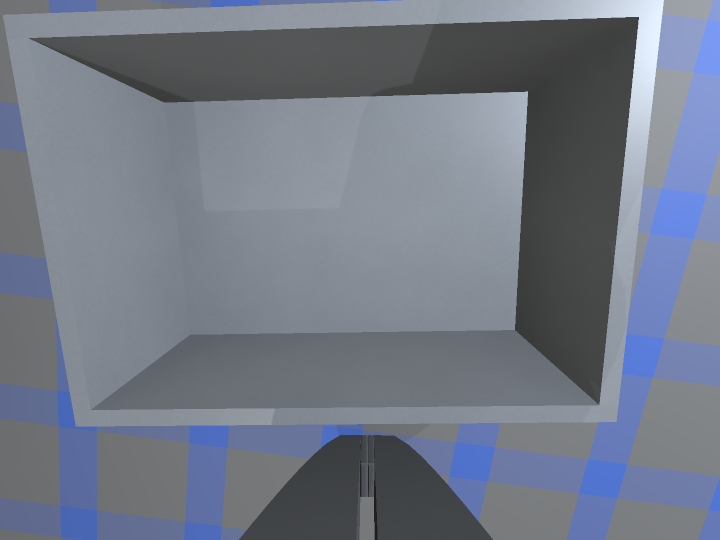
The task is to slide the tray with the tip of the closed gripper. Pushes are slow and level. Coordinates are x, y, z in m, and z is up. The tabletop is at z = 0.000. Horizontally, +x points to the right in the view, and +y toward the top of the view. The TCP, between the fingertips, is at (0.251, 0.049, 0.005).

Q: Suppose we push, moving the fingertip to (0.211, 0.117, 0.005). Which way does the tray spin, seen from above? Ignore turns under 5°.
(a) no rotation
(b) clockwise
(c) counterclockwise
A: b
